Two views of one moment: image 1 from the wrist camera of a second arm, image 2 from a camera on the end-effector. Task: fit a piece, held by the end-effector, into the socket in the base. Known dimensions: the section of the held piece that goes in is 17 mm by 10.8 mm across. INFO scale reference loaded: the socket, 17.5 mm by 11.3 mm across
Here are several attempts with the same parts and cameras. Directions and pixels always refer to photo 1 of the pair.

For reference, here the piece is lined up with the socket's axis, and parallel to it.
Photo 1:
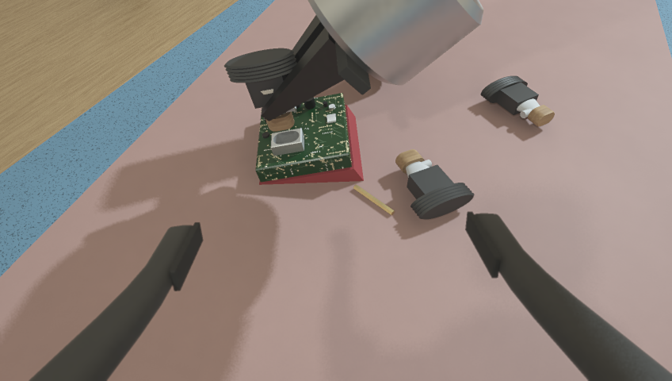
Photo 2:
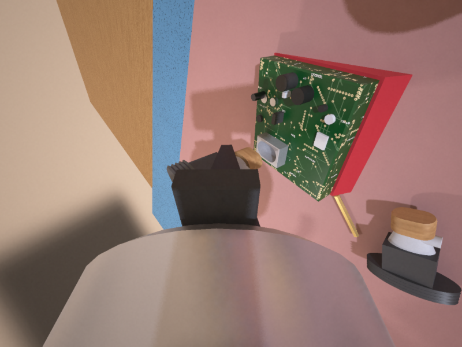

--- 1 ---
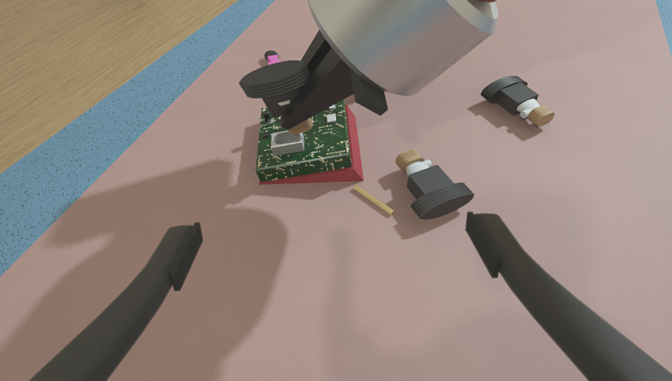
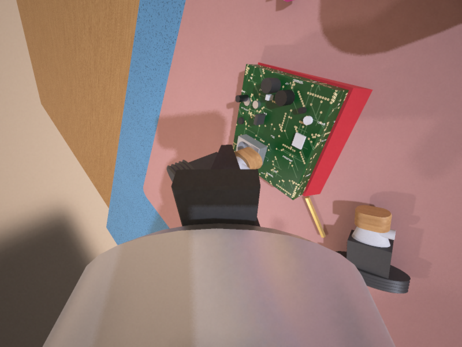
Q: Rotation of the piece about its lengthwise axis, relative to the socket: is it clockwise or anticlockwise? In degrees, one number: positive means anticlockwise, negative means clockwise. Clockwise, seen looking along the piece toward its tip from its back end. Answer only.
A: 0

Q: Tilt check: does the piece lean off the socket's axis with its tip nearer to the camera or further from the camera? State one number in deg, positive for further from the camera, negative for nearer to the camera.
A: 9

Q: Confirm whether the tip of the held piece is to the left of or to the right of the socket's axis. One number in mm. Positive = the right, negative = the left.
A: 11.0
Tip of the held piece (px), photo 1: (300, 127)
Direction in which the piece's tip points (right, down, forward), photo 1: [0.26, 0.50, 0.83]

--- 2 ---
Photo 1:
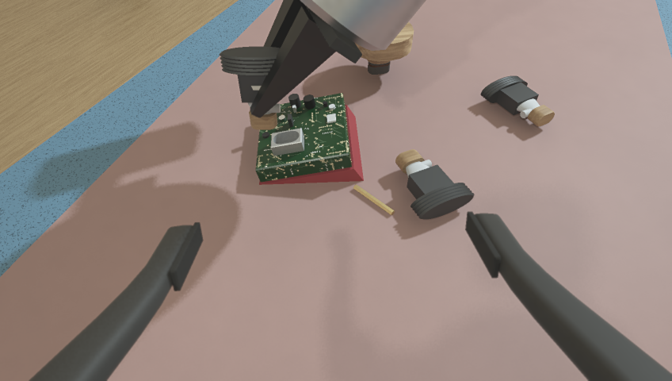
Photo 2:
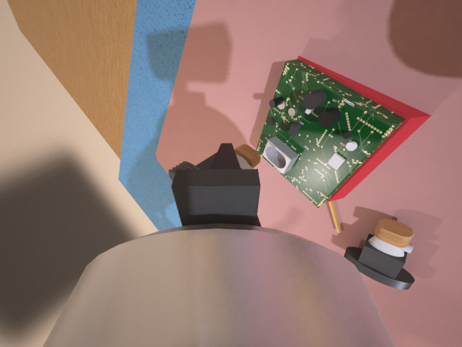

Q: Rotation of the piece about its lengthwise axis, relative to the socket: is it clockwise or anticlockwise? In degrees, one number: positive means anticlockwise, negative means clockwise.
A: -1

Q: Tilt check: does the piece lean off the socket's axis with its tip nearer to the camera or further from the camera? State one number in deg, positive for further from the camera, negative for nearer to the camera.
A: -1

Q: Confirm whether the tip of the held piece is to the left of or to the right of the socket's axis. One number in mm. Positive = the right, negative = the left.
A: -10.4
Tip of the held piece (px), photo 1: (264, 125)
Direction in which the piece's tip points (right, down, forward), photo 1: [-0.01, 0.73, 0.68]

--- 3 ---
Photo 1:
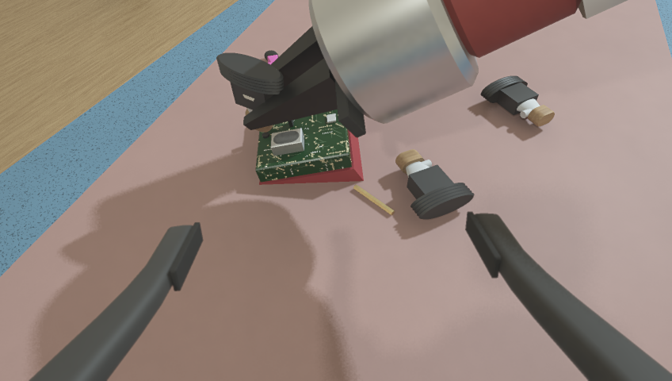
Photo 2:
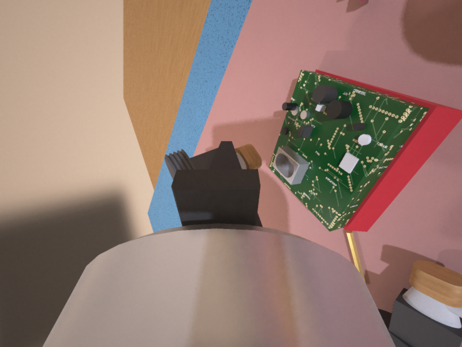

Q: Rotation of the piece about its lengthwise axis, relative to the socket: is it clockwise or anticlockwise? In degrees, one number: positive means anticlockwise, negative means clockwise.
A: -28

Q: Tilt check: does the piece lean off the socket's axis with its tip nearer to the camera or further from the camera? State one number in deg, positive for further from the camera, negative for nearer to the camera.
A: 15

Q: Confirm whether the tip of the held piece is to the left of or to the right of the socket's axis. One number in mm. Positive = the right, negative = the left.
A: -12.6
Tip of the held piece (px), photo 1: (260, 124)
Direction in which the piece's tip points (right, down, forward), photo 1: [-0.02, 0.51, 0.86]
